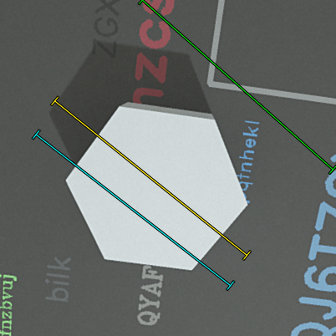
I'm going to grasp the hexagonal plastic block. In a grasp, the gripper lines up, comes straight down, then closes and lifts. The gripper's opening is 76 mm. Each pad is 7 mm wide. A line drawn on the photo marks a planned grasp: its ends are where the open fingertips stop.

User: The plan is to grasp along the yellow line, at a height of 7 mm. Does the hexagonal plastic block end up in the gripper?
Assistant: Yes.
